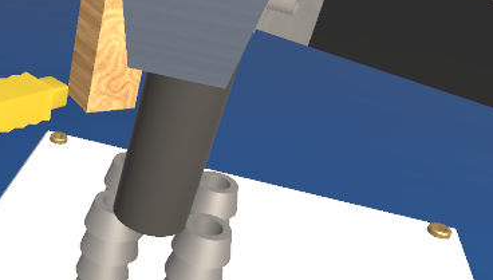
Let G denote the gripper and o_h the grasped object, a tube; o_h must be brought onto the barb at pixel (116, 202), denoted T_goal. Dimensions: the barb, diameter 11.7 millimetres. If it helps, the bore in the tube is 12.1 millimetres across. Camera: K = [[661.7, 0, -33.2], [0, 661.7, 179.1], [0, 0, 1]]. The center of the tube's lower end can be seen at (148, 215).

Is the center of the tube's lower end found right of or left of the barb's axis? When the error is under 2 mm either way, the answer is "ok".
right
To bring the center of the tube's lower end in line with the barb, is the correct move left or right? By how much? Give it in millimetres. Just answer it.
7 mm left
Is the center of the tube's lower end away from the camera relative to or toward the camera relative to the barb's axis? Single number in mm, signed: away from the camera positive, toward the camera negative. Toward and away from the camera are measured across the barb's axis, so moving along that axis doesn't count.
-3
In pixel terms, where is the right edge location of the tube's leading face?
(185, 224)
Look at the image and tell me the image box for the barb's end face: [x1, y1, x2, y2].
[94, 189, 139, 214]
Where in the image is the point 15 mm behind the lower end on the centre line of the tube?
(167, 151)
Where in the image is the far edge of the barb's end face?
(119, 190)
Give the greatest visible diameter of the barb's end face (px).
45
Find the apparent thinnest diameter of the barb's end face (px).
24
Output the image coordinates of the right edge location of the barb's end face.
(139, 207)
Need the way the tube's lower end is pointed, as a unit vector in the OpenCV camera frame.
[-0.08, 0.83, 0.55]
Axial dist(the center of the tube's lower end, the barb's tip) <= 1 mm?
yes
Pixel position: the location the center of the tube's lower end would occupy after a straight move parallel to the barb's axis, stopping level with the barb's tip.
(148, 216)
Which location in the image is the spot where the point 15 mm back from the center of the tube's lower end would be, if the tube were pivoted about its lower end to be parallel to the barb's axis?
(164, 150)
